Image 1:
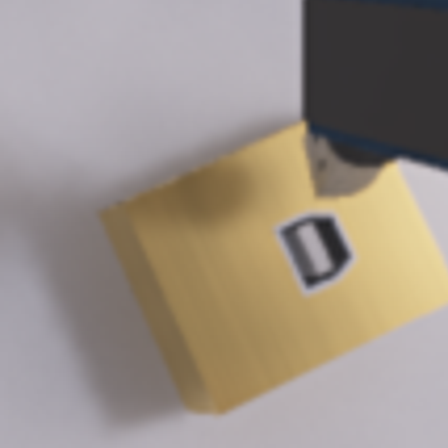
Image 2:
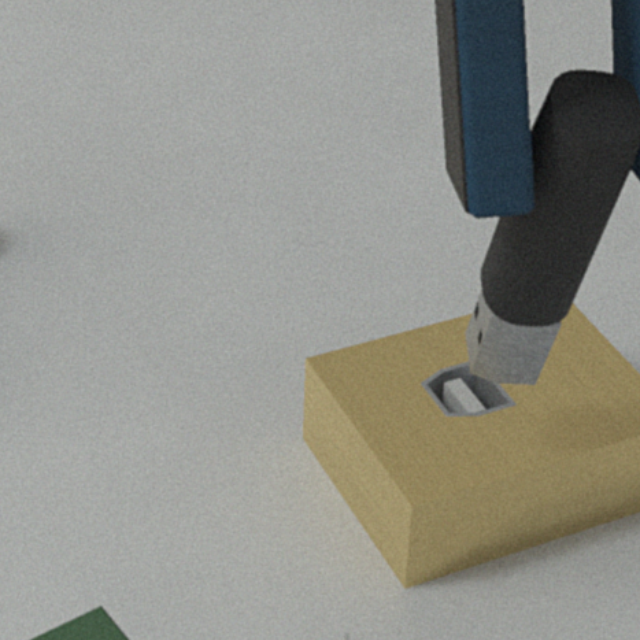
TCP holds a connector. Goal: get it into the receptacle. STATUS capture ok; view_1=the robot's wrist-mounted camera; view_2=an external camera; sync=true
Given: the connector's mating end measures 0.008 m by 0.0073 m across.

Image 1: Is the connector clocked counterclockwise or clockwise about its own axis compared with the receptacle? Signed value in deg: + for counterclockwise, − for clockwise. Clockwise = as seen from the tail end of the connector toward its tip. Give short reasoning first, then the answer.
Across its tip, its midline runs from [308, 169] to [365, 165]
Matched to the receptacle, that would run from [312, 179] to [361, 156]
So it's rolled about 21° clockwise
Answer: -21
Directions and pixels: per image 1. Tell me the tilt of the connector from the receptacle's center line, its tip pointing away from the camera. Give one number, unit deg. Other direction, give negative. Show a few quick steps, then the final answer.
Tip at [337, 167]
10 mm back along its center line: [358, 135]
If it were straight, that would be at [370, 158]
The difference has a component of 4.3 px towards the camera
At about 7.88 px/mm, that's 4.3 / 7.88 = 0.5 mm
Its tail end leans asin(0.5 / 10) = 3° that way, so its tip points away from the camera
Answer: 3
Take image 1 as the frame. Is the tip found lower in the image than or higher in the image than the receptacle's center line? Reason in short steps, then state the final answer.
Tip at [337, 167], receptacle at [317, 248]
Gap along the axis ≈ 12.7 mm
Pushed straight in, it lands at [298, 178]
Its miss has a component of 72.4 px up in the image
Scale that way ≈ 7.88 px/mm
Offset = 72.4 / 7.88 = 9.2 mm
Answer: Higher
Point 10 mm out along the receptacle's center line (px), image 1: [348, 243]
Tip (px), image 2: [498, 355]
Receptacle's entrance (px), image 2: [465, 390]
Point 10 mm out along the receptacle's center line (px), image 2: [472, 325]
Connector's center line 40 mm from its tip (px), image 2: [594, 114]
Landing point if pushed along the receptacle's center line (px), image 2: [489, 440]
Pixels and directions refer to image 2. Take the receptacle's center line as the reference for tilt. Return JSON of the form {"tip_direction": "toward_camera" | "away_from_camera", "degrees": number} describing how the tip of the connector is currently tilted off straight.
{"tip_direction": "away_from_camera", "degrees": 14}
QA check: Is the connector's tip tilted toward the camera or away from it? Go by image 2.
The tip is tilted 14° away from the camera.
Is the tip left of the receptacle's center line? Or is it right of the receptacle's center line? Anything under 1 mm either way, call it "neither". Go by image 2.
Right
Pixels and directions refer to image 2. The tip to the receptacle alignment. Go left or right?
Left
